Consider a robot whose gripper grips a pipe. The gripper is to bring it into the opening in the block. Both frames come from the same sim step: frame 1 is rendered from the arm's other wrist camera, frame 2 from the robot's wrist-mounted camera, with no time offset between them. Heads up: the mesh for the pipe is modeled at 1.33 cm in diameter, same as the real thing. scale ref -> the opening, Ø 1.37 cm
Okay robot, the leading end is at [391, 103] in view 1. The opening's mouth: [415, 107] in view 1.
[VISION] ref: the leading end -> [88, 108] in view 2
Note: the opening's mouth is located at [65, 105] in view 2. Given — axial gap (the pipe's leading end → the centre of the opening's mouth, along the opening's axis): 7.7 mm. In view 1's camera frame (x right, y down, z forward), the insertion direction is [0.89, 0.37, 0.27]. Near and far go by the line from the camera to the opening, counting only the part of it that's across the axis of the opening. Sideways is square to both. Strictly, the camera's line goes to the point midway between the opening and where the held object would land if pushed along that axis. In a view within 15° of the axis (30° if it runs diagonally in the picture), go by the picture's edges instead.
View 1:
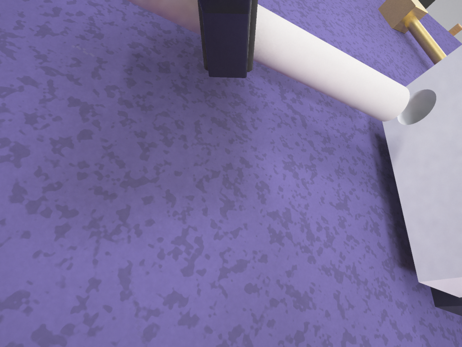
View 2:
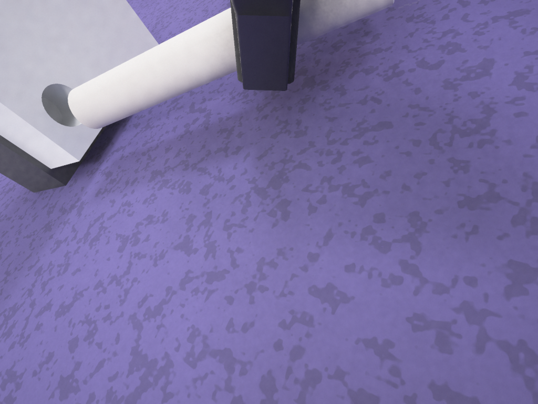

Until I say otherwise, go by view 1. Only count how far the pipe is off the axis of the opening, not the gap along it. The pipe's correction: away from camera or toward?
Toward the camera.
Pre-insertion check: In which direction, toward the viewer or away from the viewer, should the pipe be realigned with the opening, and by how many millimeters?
Toward the viewer, 1.6 mm
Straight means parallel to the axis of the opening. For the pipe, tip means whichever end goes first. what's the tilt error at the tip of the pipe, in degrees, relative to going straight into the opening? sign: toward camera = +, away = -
-6°
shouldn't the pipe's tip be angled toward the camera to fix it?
yes
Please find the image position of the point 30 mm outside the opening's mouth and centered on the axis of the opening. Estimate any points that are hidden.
[351, 66]
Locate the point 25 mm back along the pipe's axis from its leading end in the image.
[337, 76]
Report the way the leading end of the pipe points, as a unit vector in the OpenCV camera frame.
[0.91, 0.27, 0.33]
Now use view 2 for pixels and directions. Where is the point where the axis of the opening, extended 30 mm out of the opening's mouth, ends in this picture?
[127, 78]
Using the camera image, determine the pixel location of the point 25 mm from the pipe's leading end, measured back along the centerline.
[147, 81]
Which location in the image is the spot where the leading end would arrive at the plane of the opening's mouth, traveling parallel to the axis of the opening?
[74, 114]
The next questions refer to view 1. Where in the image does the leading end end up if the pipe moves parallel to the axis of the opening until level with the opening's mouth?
[406, 113]
